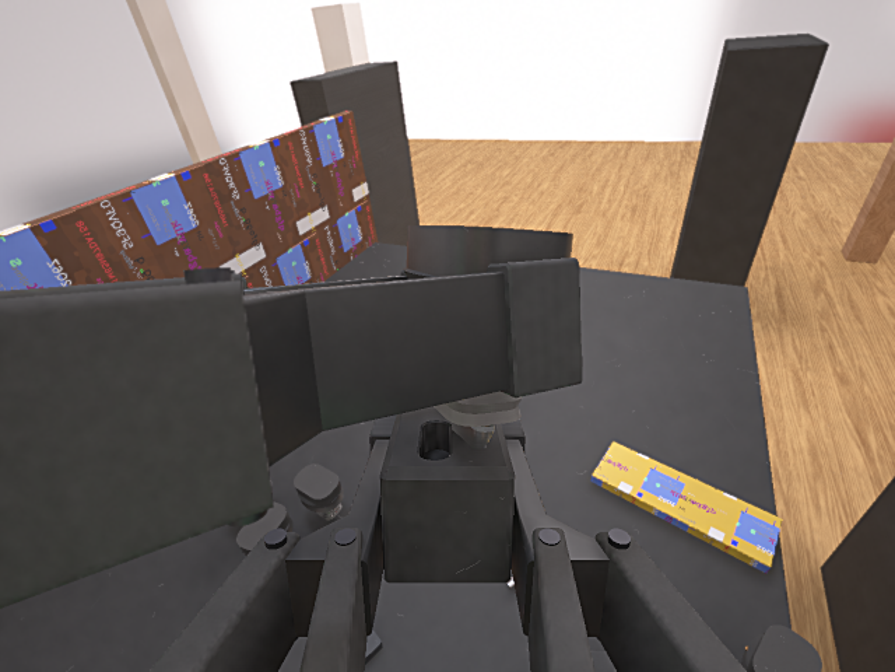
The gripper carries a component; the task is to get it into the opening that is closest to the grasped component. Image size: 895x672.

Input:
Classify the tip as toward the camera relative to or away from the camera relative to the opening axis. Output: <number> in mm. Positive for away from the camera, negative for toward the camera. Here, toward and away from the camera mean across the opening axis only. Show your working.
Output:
Tip at (468, 436), opening at (435, 438)
Gap along the axis ≈ 0.3 mm
Pushed straight in, it lands at (468, 438)
Its miss has a component of 0.4 px away from the camera
Scale that way ≈ 1.71 px/mm
Offset = 0.4 / 1.71 = 0.2 mm
Final answer: 0.2

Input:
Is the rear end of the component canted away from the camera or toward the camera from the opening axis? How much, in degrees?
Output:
away, 1 degree

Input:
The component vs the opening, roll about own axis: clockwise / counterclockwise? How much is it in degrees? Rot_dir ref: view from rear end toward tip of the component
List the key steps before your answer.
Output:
Across its tip, its midline runs from (461, 438) to (475, 435)
Matched to the opening, that would run from (460, 436) to (476, 437)
So it's rolled about 24° counterclockwise
Final answer: counterclockwise, 24 degrees

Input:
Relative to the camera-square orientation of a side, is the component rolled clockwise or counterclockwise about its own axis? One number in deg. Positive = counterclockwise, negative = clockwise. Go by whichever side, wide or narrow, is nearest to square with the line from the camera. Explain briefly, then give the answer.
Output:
Across its tip, its midline runs from (461, 438) to (475, 435)
Square to the camera, that would run from (460, 436) to (476, 437)
So it's rolled about 29° counterclockwise
Final answer: 29

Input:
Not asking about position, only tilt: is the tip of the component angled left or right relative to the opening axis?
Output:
left

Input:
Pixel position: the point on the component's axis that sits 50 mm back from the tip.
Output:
(482, 246)

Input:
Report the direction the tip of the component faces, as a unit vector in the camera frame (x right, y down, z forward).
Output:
[-0.06, 0.97, 0.22]
